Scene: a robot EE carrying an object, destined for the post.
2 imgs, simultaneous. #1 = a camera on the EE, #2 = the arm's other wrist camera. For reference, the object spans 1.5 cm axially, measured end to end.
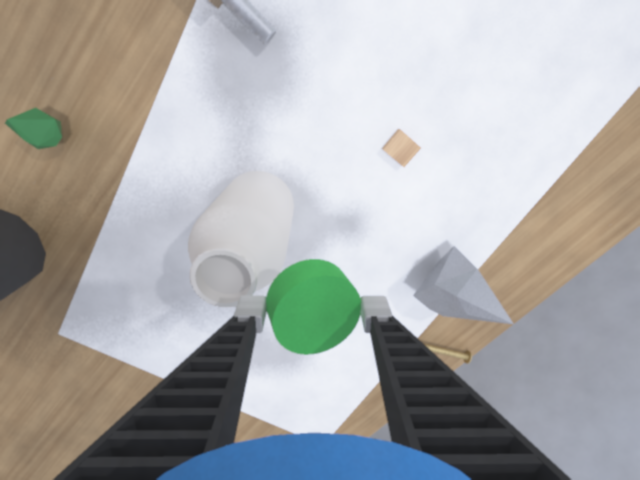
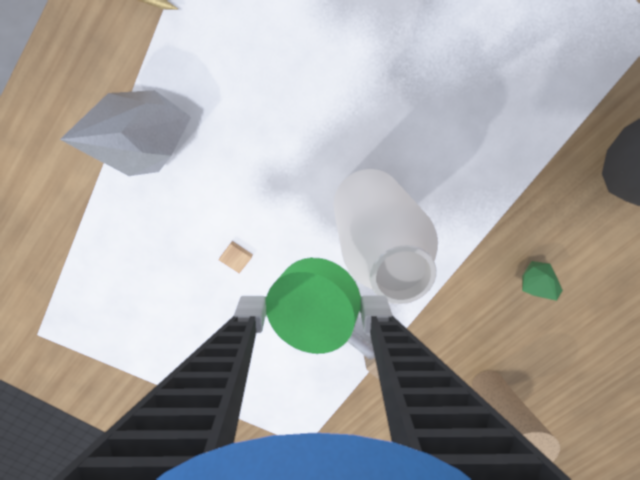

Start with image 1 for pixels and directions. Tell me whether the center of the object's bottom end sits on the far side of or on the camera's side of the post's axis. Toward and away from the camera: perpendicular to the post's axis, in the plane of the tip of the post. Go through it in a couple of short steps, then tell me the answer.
Image 1: leading end at (308, 297), post at (223, 279)
Image 2: leading end at (318, 296), post at (403, 276)
Let g be the gap along the axis, d the offset away from image 1's camera, and s the offset to the right in image 1
s ≈ 40.0 mm
In image 1 it looks -7.7 mm out along the axis: 0.53 g + 0.83 d - 0.18 s = -7.7
In image 2 it looks -7.0 mm out along the axis: 0.52 g - 0.62 d - 0.58 s = -7.0
Solving: g = 17.3 mm, d = -11.6 mm
=> camera's side
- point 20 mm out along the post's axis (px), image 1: (212, 302)
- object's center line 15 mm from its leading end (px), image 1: (318, 316)
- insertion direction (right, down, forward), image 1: [-0.02, -0.39, 0.92]
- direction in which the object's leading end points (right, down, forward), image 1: [-0.31, -0.39, 0.86]
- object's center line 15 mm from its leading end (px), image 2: (308, 314)
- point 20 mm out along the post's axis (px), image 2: (414, 298)
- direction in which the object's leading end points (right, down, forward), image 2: [0.28, -0.34, 0.90]
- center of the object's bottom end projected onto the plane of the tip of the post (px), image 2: (318, 277)
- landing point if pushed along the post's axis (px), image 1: (308, 278)

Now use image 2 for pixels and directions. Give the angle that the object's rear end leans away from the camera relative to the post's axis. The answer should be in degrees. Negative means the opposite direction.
-6

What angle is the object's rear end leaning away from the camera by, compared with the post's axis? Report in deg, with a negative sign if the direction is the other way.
-6
